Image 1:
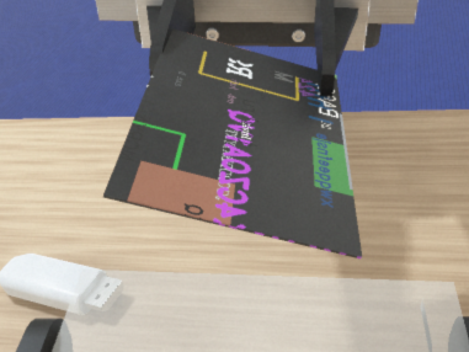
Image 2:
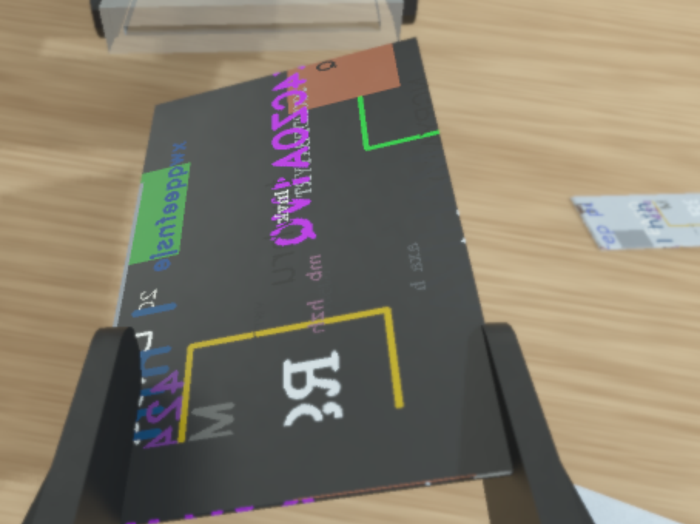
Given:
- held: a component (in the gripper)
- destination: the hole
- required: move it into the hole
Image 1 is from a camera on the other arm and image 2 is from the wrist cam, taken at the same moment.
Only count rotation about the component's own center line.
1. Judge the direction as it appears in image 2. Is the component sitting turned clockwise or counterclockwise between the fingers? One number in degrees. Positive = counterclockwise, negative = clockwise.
+16

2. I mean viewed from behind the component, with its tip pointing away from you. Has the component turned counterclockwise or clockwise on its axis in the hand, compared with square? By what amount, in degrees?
Counterclockwise, 16 deg

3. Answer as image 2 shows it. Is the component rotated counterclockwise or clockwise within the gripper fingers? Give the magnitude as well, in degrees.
Counterclockwise, 16 deg

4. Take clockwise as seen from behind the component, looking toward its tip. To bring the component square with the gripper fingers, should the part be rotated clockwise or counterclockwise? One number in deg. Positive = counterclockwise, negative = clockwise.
-16
